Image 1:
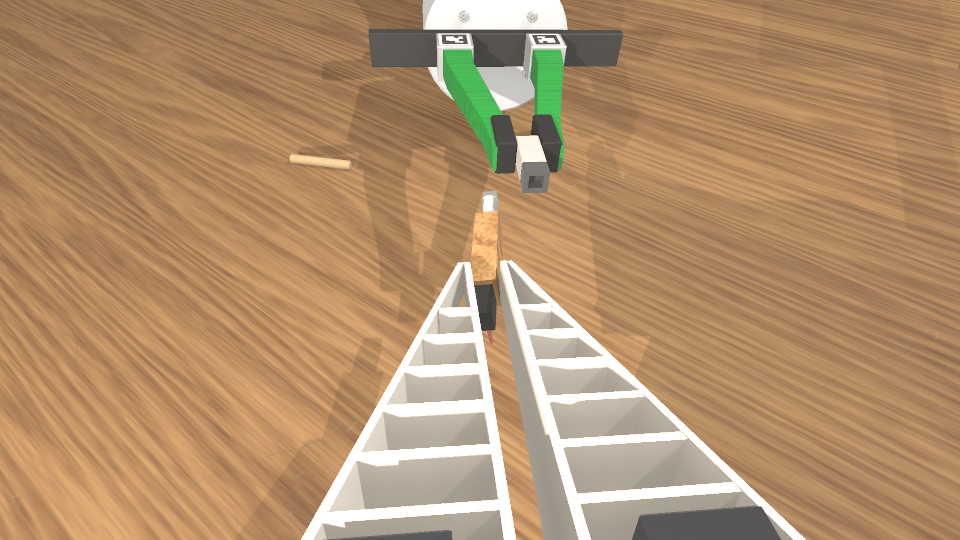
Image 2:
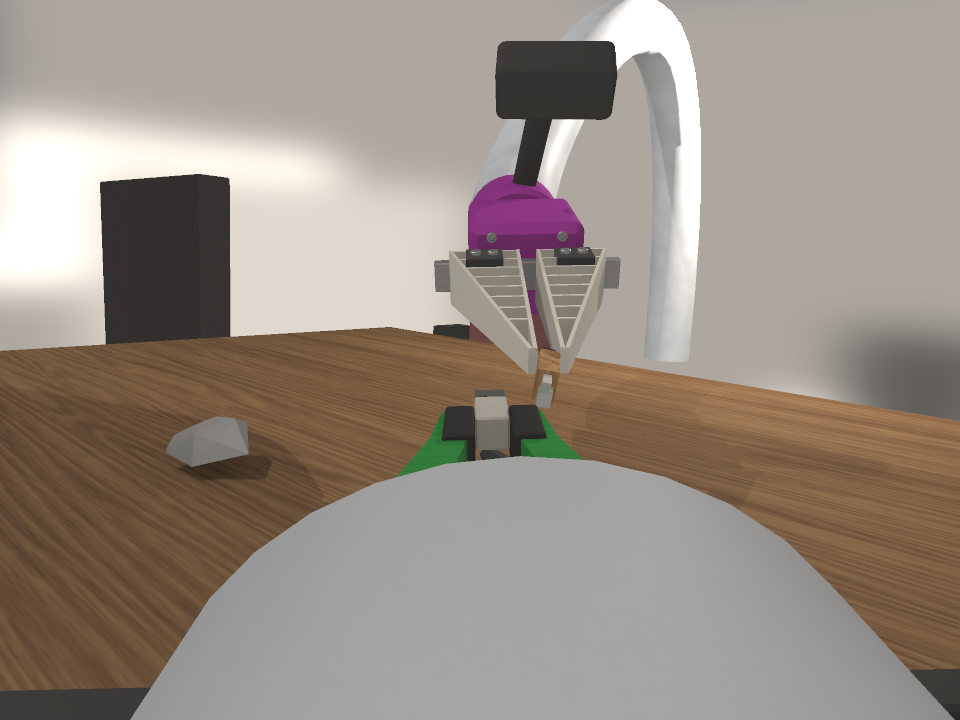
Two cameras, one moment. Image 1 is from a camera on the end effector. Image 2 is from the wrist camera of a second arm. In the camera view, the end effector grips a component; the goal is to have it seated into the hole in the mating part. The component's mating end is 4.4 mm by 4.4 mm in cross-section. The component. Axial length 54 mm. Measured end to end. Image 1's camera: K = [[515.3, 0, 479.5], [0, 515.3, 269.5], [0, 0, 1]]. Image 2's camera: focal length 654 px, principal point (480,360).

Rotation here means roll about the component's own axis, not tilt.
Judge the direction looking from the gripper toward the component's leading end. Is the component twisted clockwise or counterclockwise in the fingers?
counterclockwise
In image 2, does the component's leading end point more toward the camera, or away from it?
toward
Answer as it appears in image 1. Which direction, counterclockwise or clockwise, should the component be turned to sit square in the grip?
clockwise
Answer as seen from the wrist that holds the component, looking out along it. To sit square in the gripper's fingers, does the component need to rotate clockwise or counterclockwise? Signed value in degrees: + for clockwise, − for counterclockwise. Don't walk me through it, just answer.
12
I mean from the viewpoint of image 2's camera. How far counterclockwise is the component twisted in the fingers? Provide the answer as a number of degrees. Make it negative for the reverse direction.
-12
